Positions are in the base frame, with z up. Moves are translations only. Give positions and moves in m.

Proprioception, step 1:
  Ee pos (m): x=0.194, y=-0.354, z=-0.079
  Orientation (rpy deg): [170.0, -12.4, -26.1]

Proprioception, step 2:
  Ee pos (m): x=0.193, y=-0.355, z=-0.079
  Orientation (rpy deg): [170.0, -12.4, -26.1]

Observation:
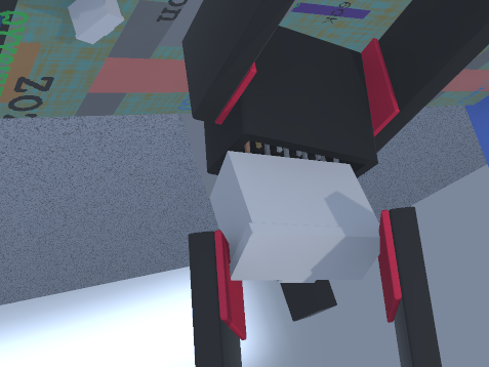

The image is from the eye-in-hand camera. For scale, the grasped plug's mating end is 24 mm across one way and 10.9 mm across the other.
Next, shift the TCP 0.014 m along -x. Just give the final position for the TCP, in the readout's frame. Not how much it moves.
x=0.179, y=-0.355, z=-0.079
